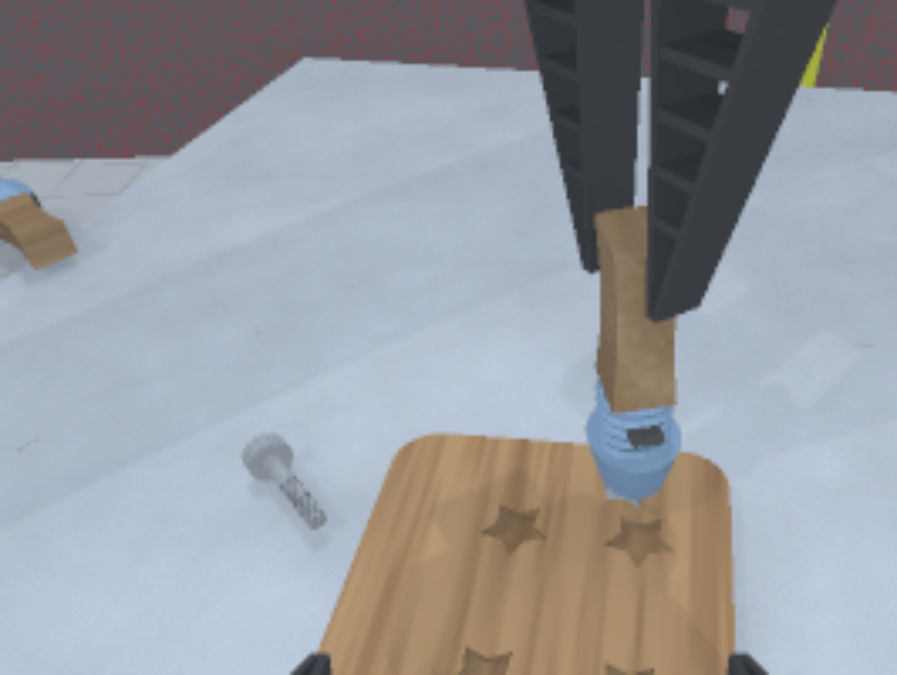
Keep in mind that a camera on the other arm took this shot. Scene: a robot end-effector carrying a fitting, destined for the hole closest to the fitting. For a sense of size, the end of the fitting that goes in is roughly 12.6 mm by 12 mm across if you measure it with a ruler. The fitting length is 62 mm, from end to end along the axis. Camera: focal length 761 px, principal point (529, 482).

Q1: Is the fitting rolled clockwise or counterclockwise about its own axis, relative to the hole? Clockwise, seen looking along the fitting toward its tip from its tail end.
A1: counterclockwise
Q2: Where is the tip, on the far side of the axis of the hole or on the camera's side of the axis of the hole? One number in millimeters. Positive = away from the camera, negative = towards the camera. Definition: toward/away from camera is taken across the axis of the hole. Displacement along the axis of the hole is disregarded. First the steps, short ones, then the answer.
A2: Tip at (631, 489), hole at (639, 539)
Gap along the axis ≈ 6.7 mm
Pushed straight in, it lands at (629, 508)
Its miss has a component of 29.5 px away from the camera
Scale that way ≈ 3.32 px/mm
Offset = 29.5 / 3.32 = 8.9 mm
Answer: 8.9
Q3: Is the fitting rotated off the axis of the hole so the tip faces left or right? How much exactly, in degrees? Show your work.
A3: Tip at (631, 489)
50 mm back along its center line: (637, 292)
If it were straight, that would be at (647, 300)
The difference has a component of 10.1 px left
At about 5.58 px/mm, that's 10.1 / 5.58 = 1.8 mm
Its tail end leans asin(1.8 / 50) = 2° that way, so its tip points right
Answer: right, 2°
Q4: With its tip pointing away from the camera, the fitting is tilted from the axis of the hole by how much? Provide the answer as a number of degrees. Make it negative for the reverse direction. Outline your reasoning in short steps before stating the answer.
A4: If it were straight, the fitting would be seen about 43° from end-on
It's seen about 46° from end-on
Its tail end leans 46 - 43 = 3° away from the camera, so its tip points towards the camera
Answer: -3
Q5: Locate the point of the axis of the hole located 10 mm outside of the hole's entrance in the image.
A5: (642, 510)
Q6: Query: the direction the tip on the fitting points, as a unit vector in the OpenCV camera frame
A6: [0.07, 0.72, 0.69]
